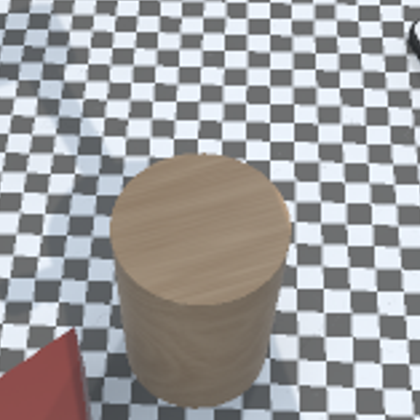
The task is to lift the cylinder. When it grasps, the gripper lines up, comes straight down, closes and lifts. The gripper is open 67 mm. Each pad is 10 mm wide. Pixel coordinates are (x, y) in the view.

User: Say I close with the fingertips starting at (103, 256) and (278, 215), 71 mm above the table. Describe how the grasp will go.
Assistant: It's held firmly, and lifts cleanly.
